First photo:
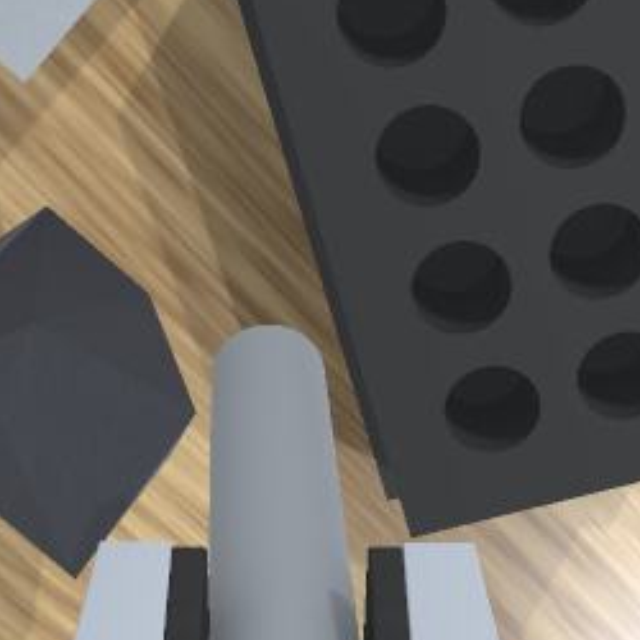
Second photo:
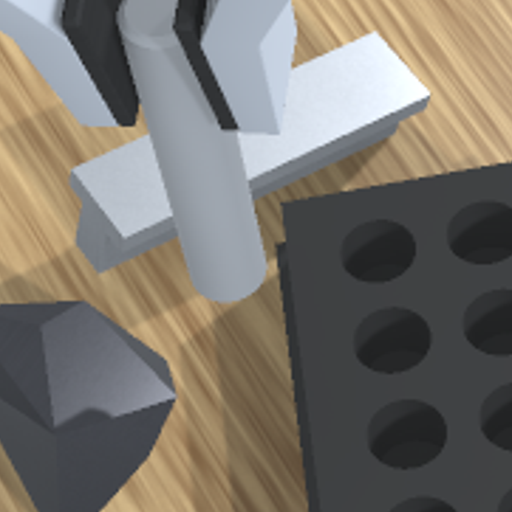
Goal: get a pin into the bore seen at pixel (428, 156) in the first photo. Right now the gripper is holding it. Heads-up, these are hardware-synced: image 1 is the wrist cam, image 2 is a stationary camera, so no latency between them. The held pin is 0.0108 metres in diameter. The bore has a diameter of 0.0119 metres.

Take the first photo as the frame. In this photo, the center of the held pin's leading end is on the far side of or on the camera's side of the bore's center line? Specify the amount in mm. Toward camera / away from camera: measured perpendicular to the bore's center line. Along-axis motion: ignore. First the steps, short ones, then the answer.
The first photo: leading end at (268, 371), bore at (428, 156)
The second photo: leading end at (229, 273), bore at (391, 340)
Let g be the gap along the axis, d the offset away from the first photo's camera, and s the offset to the right in the first photo
s ≈ -18.6 mm
In the first photo it looks 15.7 mm out along the axis: 0.31 g + 0.94 d + 0.16 s = 15.7
In the second photo it looks 13.9 mm out along the axis: 0.52 g - 0.83 d - 0.18 s = 13.9
Solving: g = 34.1 mm, d = 8.6 mm
Answer: far side, 8.6 mm
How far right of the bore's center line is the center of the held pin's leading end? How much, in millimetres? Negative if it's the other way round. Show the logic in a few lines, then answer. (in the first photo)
Leading end at (268, 371), bore at (428, 156)
Gap along the axis ≈ 33.9 mm
Pushed straight in, it lands at (272, 244)
Its miss has a component of 163.8 px left
Scale that way ≈ 8.79 px/mm
Offset = 163.8 / 8.79 = 18.6 mm
Answer: -18.6
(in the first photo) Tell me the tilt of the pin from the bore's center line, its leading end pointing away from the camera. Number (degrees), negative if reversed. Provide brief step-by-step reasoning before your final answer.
Leading end at (268, 371)
30 mm back along its center line: (277, 538)
If it were straight, that would be at (262, 535)
The difference has a component of 4.7 px away from the camera
At about 10.84 px/mm, that's 4.7 / 10.84 = 0.4 mm
Its tail end leans asin(0.4 / 30) = 1° that way, so its leading end points towards the camera
Answer: -1
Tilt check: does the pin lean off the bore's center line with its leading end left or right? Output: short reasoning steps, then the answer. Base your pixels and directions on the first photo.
Leading end at (268, 371)
30 mm back along its center line: (277, 538)
If it were straight, that would be at (262, 535)
The difference has a component of 14.1 px right
At about 12.65 px/mm, that's 14.1 / 12.65 = 1.1 mm
Its tail end leans asin(1.1 / 30) = 2° that way, so its leading end points left
Answer: left
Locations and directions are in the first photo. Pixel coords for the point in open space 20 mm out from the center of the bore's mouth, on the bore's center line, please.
(443, 217)
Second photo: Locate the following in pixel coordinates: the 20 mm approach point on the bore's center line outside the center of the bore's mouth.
(376, 270)
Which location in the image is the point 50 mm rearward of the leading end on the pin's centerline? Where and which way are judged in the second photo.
(174, 59)
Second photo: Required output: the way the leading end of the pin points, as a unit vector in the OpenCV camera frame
[0.23, 0.50, 0.84]
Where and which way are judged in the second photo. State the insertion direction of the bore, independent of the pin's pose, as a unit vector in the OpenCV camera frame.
[0.27, 0.51, 0.82]
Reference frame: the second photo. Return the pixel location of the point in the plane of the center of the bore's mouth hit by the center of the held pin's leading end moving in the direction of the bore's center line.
(266, 390)
